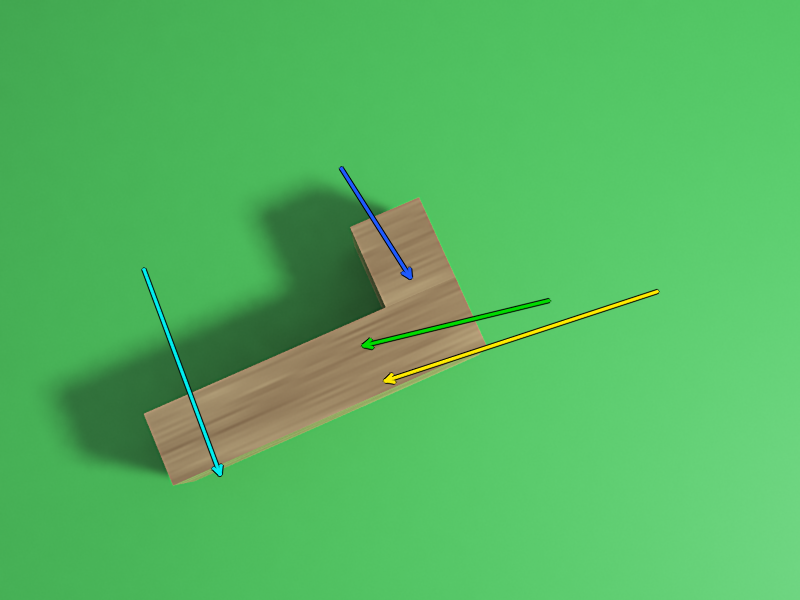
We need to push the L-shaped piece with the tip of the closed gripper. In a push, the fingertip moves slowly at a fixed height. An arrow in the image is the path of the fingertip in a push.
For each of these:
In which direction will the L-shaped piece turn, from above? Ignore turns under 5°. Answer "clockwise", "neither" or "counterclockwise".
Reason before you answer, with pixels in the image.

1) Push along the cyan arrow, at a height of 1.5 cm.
Center of mass: [337, 357]
Path: [143, 269] to [220, 474]
Looking along the push, its line passes 3.8 cm right of the center of mass.
Pushing on the right turns it counterclockwise.
Answer: counterclockwise
